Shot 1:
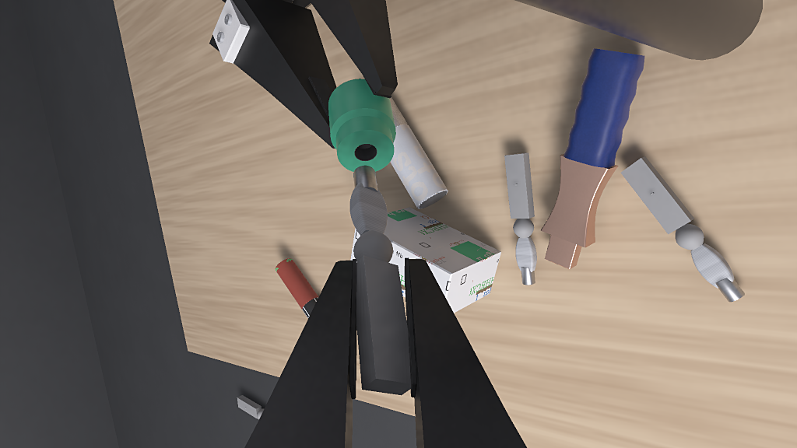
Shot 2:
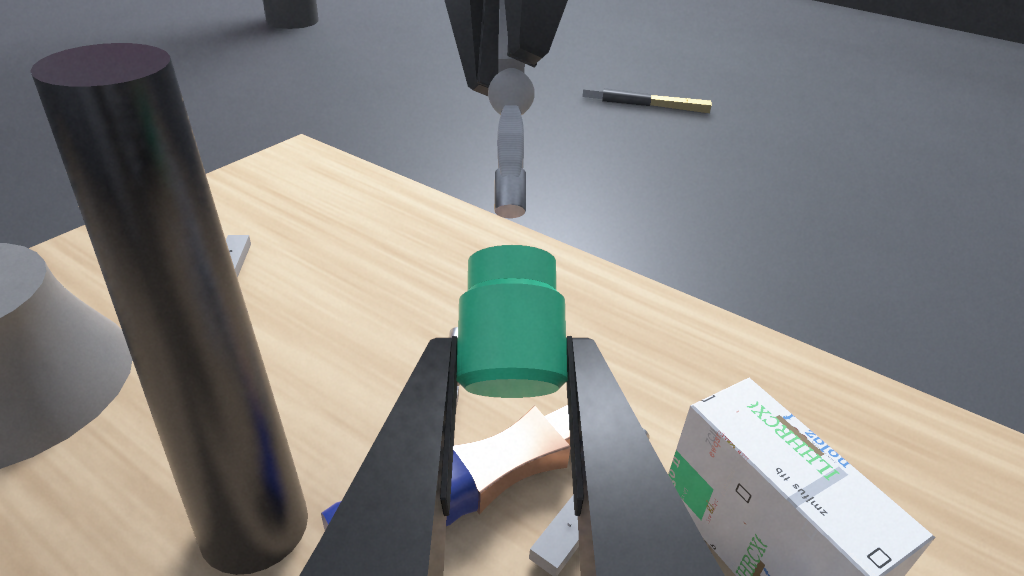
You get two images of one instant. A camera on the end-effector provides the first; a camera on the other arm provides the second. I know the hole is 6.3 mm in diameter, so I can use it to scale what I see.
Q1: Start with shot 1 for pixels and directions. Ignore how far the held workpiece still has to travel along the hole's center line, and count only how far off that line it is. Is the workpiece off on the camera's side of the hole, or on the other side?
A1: the camera's side

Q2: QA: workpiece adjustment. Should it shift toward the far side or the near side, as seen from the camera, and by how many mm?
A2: Far side, 1.3 mm

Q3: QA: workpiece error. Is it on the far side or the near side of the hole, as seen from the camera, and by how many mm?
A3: Near side, 1.3 mm

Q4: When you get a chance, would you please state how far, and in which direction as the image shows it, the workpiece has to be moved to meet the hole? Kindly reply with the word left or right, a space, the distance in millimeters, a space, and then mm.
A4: right 1.2 mm
